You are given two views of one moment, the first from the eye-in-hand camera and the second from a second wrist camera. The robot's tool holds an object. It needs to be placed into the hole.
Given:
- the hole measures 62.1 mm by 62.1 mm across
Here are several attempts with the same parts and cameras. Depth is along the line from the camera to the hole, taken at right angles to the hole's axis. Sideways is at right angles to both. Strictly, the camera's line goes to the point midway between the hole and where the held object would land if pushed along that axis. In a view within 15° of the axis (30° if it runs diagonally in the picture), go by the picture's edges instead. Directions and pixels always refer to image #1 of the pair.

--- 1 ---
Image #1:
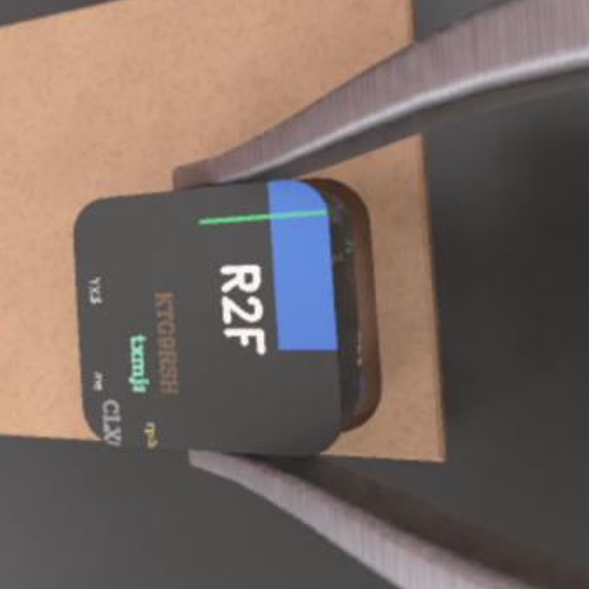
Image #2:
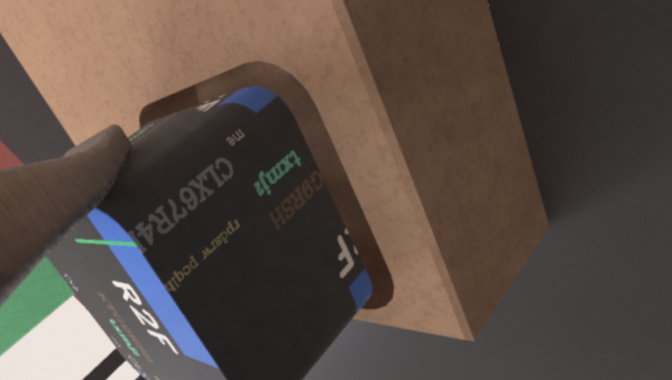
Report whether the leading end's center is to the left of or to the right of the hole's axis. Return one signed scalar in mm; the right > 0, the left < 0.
0
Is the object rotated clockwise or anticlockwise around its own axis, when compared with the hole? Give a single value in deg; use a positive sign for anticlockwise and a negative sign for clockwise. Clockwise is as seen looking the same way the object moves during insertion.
0
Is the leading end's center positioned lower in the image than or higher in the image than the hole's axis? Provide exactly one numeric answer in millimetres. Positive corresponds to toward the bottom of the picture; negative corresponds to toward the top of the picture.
0
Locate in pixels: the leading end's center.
(241, 307)
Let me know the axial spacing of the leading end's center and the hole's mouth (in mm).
2 mm

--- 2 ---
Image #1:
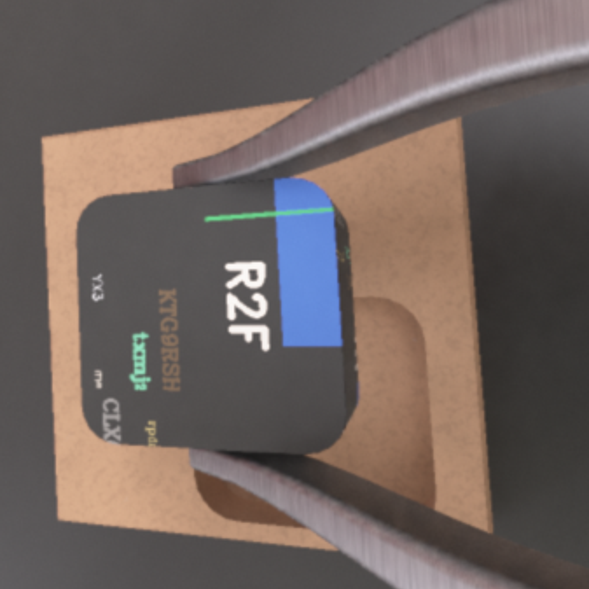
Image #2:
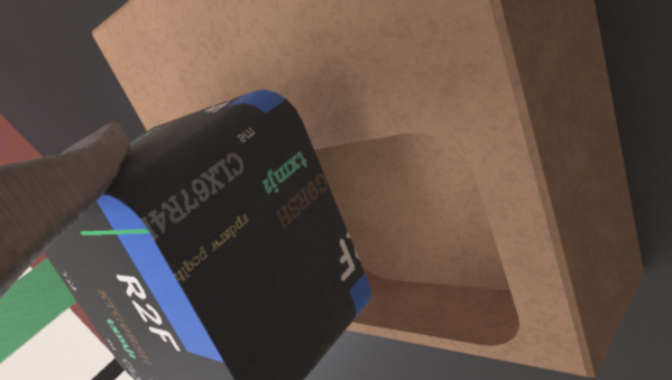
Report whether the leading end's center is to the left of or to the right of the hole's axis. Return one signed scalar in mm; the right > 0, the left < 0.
-12
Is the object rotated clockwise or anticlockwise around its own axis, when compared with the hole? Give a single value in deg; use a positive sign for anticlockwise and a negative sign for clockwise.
0
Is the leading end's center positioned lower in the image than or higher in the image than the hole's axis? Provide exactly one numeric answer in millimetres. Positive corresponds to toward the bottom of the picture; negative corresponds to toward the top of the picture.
-28
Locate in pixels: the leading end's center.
(237, 314)
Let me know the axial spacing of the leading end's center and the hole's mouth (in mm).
25 mm

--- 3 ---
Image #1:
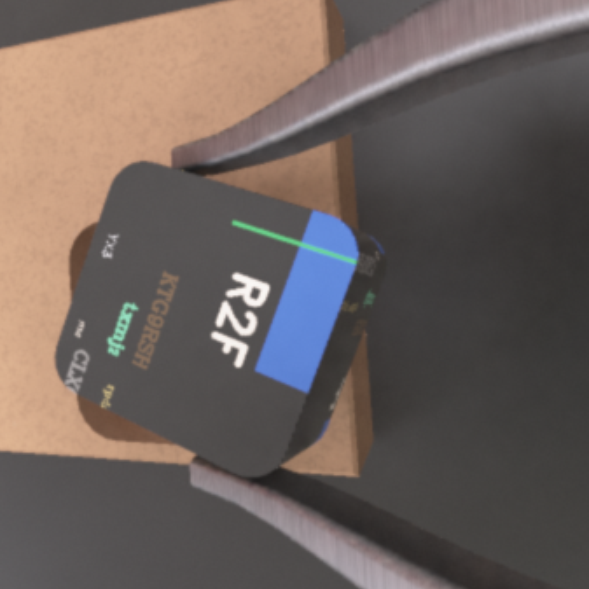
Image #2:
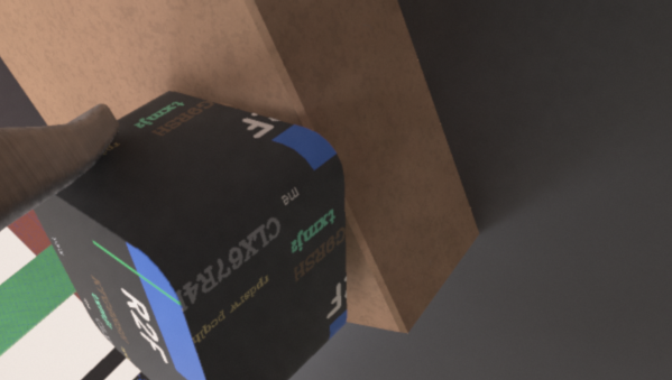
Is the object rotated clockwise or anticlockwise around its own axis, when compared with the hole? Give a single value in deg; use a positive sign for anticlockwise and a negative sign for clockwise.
-22
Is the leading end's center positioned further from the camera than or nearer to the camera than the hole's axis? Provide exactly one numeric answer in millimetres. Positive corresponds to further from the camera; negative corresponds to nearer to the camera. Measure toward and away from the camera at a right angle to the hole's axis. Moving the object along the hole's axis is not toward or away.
-21
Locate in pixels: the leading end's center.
(245, 311)
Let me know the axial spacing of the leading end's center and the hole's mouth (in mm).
6 mm

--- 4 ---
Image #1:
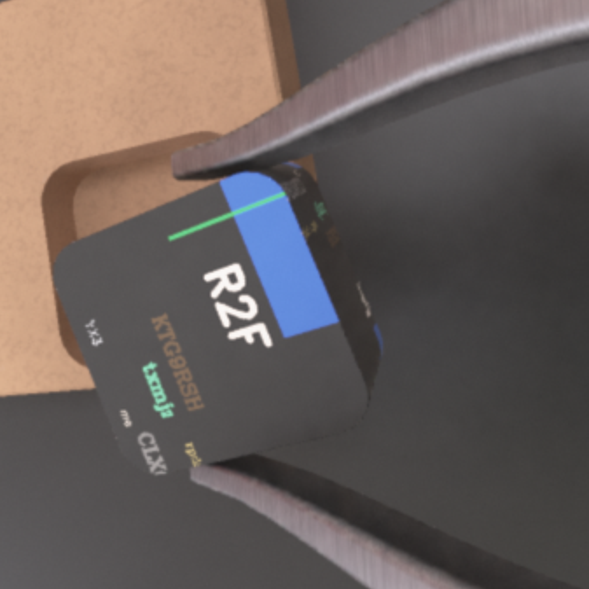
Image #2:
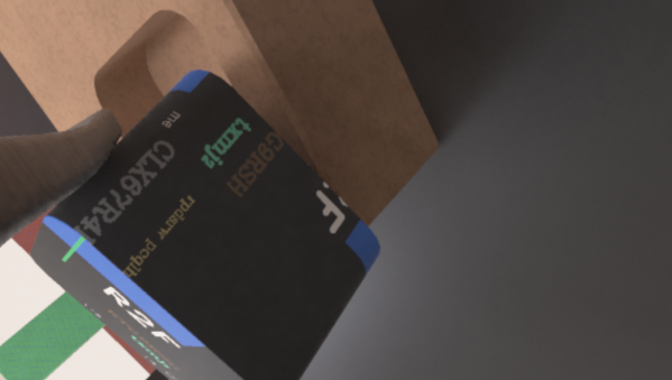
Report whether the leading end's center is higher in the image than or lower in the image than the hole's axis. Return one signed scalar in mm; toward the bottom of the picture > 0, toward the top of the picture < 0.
+13
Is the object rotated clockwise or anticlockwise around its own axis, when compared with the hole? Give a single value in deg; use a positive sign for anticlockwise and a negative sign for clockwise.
+11
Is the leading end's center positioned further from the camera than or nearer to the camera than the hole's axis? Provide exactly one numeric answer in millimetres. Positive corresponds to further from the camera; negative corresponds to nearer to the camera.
-28
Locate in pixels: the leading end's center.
(240, 294)
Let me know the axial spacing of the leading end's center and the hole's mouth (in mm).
12 mm

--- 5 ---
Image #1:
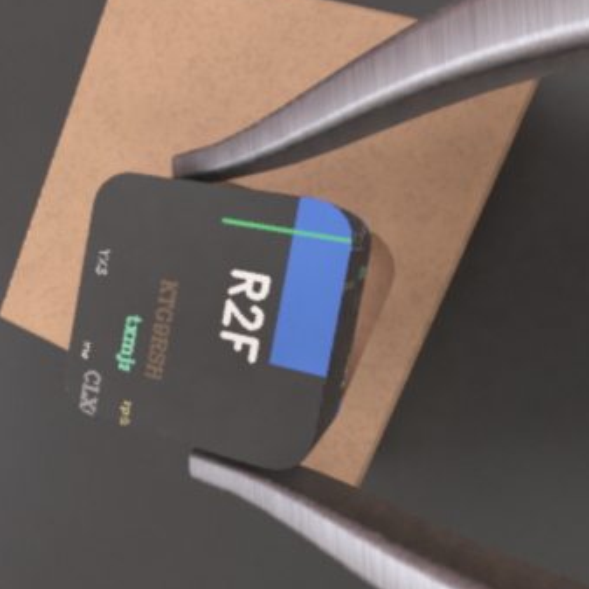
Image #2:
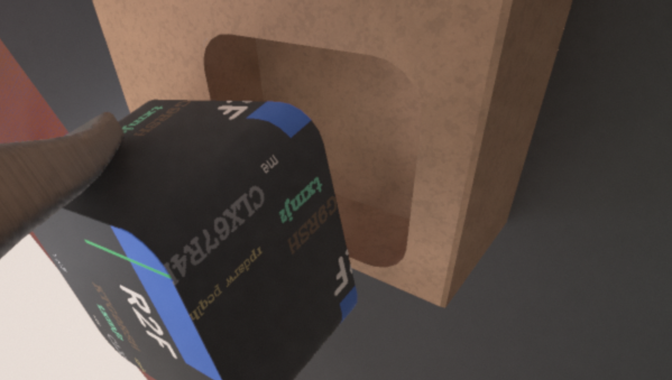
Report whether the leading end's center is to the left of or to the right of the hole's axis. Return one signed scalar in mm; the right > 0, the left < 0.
+3
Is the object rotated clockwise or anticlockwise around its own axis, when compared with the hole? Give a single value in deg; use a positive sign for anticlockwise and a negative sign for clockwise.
+11
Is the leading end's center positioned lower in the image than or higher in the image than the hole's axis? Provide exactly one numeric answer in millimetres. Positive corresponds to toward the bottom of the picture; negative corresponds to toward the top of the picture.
-2
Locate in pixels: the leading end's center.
(241, 303)
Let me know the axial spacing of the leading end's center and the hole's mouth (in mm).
26 mm
